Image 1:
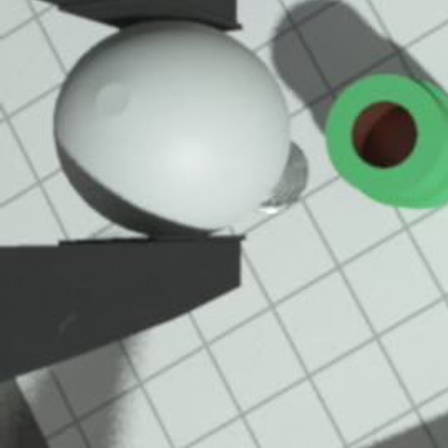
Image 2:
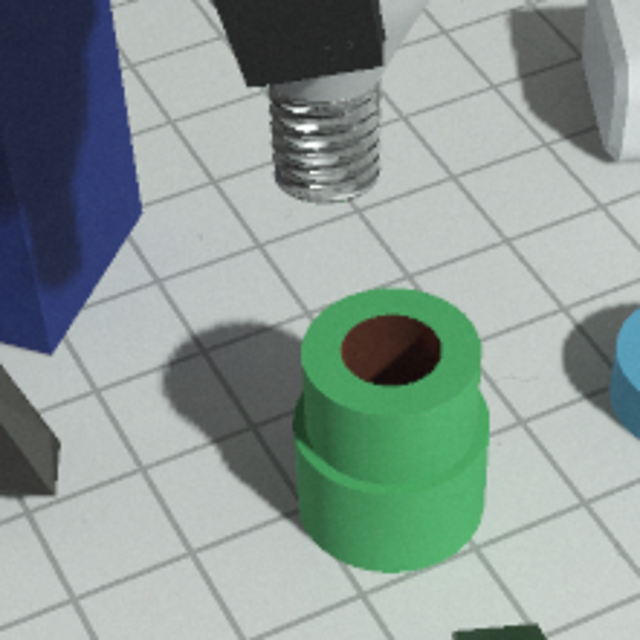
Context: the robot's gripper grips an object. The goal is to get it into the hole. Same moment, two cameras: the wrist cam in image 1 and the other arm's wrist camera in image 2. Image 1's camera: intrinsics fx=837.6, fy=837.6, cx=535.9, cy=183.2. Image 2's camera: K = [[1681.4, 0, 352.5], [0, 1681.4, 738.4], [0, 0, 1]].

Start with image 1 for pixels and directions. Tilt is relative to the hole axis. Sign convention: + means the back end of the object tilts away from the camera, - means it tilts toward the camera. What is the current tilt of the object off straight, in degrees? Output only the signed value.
+2

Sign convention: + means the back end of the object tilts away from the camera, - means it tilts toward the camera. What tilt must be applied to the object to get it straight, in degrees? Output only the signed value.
-2

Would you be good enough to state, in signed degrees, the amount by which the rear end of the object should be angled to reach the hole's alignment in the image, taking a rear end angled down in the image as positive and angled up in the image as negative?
+7°

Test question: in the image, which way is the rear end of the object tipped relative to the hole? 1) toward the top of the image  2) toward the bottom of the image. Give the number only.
1

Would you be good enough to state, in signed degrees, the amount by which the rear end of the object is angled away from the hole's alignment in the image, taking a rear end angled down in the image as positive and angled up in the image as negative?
-7°

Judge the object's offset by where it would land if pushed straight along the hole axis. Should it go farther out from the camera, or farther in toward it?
Farther in toward the camera, 4 mm.

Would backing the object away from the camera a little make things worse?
Yes

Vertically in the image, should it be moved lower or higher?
Higher
